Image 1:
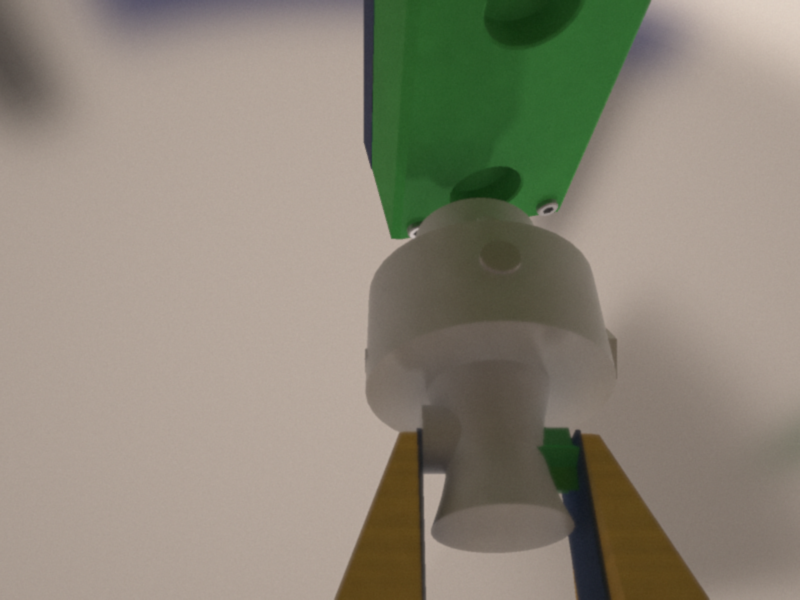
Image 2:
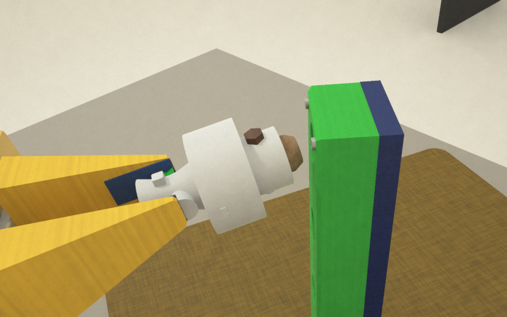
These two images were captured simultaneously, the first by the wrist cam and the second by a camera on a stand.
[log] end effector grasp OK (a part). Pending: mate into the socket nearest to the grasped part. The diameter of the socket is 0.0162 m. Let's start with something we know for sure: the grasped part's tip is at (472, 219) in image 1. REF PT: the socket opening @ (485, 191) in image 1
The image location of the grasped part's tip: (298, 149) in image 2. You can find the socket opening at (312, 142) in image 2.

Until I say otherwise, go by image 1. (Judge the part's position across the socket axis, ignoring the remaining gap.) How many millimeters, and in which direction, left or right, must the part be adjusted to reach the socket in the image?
5 mm, right
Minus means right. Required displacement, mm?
-5 mm
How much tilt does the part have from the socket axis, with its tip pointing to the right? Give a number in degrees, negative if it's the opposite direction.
10
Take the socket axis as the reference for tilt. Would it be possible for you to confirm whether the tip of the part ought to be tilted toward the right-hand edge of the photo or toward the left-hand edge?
It ought to be tilted toward the left-hand edge.
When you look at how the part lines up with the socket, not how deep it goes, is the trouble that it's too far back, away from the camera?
No
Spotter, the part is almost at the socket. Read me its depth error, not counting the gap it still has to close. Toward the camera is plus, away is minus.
+1 mm
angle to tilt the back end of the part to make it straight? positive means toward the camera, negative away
-14°
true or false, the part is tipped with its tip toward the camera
false
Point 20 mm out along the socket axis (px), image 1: (514, 270)
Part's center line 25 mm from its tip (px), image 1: (481, 314)
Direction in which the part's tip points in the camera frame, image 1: [0.00, -0.78, 0.62]
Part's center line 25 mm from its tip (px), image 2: (240, 170)
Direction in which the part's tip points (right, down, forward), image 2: [0.94, -0.34, 0.03]
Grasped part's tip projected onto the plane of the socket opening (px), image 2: (313, 148)
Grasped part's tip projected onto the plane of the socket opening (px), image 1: (464, 196)
